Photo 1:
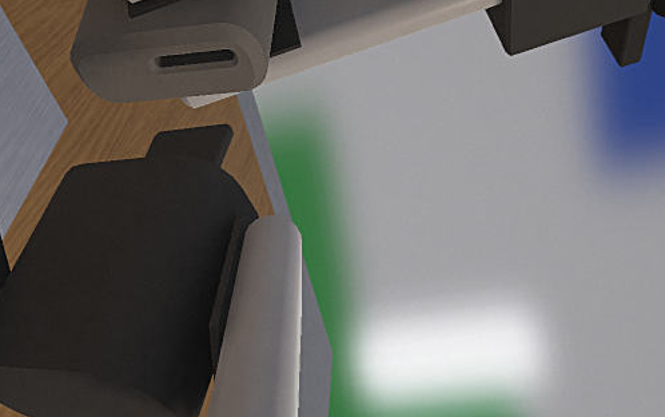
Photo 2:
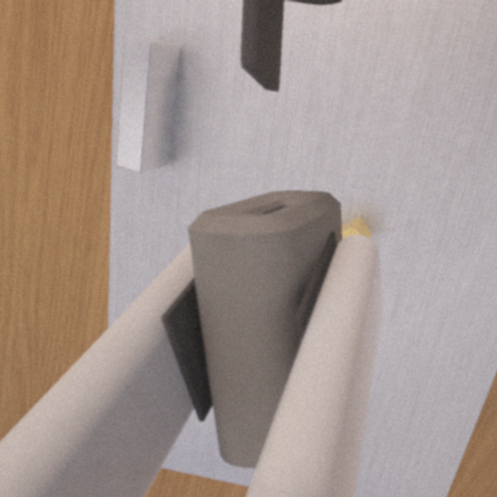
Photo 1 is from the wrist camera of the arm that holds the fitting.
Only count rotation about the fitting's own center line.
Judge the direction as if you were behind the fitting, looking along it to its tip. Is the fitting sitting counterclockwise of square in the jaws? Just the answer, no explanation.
yes

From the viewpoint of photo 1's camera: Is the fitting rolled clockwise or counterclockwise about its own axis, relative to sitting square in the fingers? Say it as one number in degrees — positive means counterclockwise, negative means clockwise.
20

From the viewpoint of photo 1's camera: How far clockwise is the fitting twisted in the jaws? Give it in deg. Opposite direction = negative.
-20
